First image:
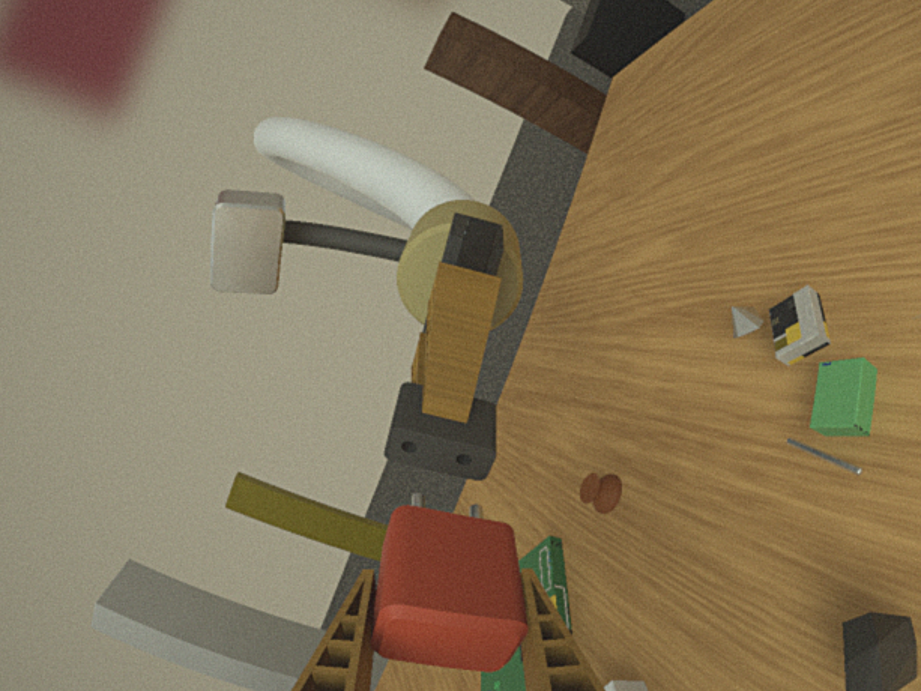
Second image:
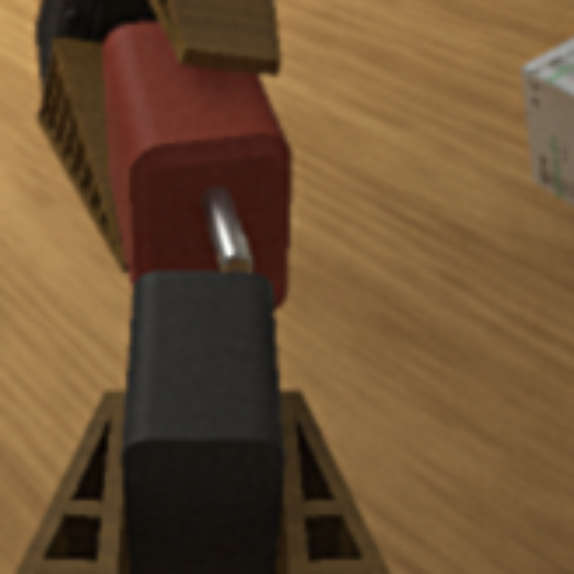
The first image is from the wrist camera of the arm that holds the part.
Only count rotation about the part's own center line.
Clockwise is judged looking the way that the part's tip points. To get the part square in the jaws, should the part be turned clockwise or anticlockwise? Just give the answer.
Anticlockwise
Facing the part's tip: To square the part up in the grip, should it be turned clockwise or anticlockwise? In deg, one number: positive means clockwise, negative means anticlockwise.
+15
